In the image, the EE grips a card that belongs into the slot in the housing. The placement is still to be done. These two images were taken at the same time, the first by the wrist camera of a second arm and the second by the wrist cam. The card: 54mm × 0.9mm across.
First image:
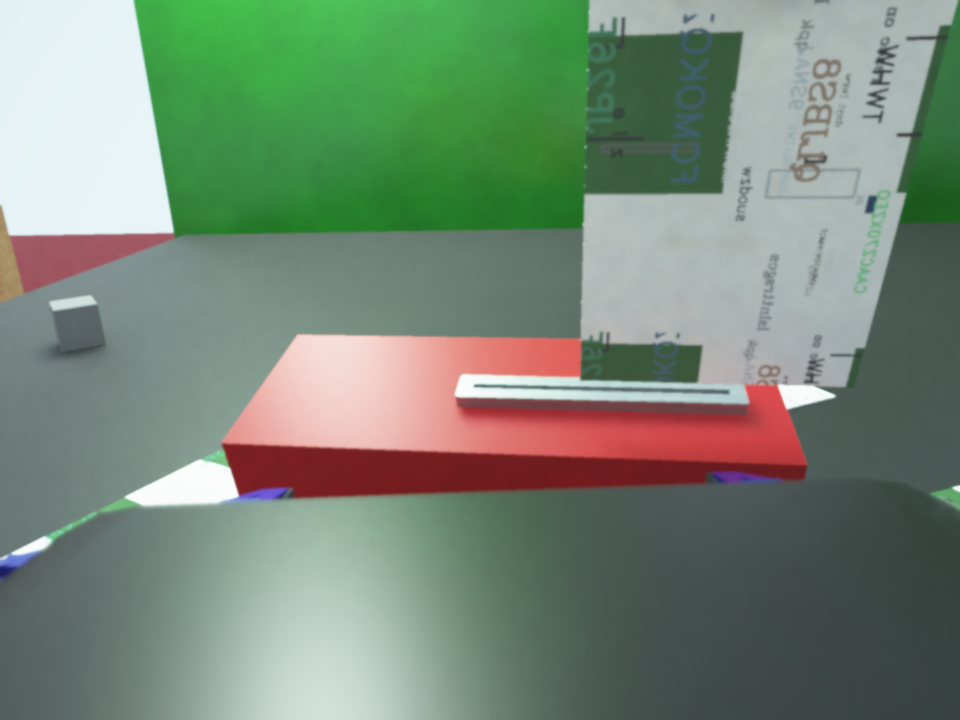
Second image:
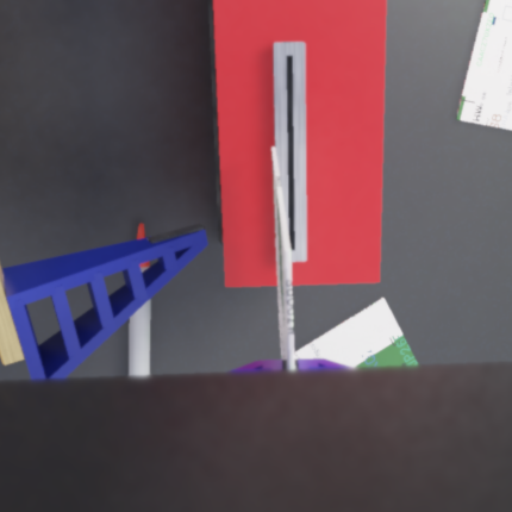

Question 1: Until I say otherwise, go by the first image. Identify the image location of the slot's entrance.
(598, 388)
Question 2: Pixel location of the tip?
(713, 383)
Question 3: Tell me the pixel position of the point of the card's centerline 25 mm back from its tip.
(729, 271)
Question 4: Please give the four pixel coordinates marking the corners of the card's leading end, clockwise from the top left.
(586, 379), (845, 385), (846, 387), (586, 381)
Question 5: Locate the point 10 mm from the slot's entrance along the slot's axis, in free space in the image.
(599, 349)
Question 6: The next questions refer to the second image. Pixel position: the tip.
(277, 242)
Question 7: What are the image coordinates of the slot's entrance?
(290, 156)
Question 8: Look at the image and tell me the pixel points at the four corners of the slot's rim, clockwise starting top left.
(286, 57), (293, 57), (295, 249), (288, 249)
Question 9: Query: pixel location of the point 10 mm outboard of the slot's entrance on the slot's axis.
(293, 163)
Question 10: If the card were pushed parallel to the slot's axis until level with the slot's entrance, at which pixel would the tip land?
(276, 236)
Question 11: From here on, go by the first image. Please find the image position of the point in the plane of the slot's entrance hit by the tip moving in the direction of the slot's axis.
(711, 403)
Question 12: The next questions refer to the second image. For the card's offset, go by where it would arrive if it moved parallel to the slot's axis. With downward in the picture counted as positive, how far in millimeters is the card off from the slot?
+23 mm
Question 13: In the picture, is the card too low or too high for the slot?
It's too low in the picture.
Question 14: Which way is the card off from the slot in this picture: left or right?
left
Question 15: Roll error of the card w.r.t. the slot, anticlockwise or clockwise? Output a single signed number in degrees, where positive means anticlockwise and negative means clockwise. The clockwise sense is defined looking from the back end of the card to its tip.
+1
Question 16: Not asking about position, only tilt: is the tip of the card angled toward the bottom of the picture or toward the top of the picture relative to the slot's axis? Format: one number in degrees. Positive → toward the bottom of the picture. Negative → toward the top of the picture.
-1
